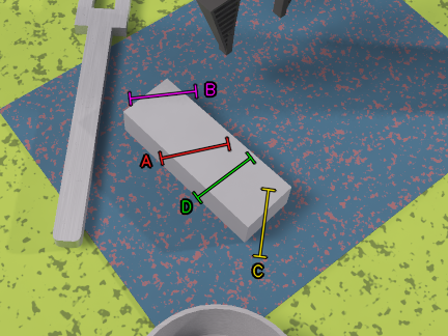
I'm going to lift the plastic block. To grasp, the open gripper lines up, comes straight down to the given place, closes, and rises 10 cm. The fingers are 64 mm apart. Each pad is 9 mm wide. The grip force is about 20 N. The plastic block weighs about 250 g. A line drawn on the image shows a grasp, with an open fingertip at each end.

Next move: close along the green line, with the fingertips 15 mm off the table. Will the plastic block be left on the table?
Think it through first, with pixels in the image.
Open fingertips: (197, 197) and (250, 157)
Way in: clear.
The fingers overlap it by 16 mm from their tips.
Width at the pads: 55 mm
Once gripped, the pads press on it head-on.
Weight: about 250 g
Center of mass: (204, 156), 27 mm horizontally from the middle of where it's gripped
The pads can hold that.
Answer: No.
